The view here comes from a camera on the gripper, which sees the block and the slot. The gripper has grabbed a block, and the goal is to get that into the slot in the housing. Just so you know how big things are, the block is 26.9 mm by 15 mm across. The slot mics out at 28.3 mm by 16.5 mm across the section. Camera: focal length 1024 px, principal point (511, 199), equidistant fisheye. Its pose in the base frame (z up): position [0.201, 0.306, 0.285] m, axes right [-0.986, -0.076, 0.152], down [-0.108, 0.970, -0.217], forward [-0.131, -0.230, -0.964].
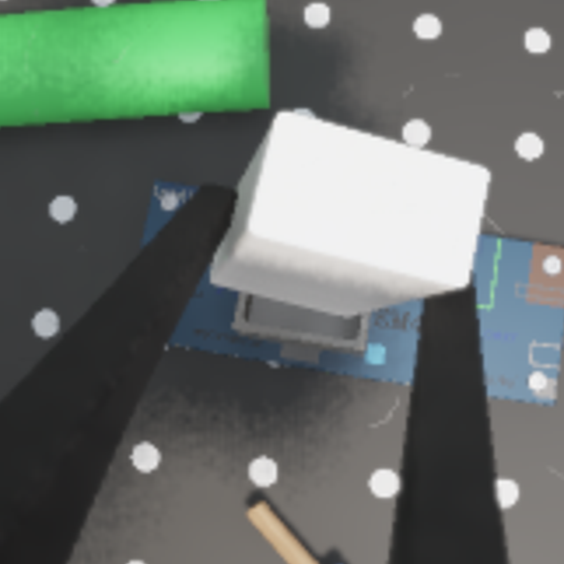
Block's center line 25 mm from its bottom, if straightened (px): (280, 235)
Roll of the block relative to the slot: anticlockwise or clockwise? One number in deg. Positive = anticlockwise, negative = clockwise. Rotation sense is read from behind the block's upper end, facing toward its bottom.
-3
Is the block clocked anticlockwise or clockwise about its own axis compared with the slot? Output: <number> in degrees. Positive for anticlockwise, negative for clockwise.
-3
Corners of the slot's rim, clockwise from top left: (254, 255), (368, 274), (358, 341), (242, 321)
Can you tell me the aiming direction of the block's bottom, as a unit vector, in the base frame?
[0.21, -0.03, -0.98]
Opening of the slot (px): (305, 298)
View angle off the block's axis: 10°
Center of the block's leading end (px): (289, 260)
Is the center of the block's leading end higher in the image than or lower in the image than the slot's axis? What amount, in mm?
1 mm lower
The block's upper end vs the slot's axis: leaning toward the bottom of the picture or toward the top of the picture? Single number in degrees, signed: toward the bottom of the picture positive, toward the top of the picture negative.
3
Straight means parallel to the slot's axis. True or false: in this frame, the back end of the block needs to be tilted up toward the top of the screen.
True
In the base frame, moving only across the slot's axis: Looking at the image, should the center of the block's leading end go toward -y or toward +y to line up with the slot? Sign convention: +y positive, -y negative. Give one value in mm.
-1
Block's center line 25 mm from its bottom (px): (312, 243)
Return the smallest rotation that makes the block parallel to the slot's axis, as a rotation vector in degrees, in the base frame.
[2, 12, 0]
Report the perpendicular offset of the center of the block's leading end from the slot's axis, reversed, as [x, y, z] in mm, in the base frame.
[0.1, -0.9, 0.0]
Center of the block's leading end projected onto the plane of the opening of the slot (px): (305, 301)
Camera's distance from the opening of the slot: 24.8 cm
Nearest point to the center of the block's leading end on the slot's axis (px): (289, 255)
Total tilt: 12°
